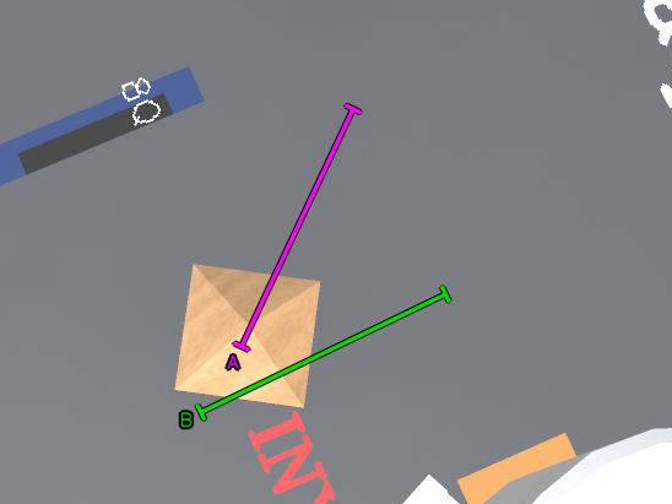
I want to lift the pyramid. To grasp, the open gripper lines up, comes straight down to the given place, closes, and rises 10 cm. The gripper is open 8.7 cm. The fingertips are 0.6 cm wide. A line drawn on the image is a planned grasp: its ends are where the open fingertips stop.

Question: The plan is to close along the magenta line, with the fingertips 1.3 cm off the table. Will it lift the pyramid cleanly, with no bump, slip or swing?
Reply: No
